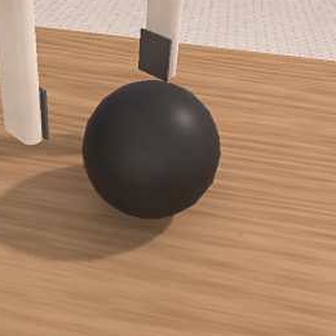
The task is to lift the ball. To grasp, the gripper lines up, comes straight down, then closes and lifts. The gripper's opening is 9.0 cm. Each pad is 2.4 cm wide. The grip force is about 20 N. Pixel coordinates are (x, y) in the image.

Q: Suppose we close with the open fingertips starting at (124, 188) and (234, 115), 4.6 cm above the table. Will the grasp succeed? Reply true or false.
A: true
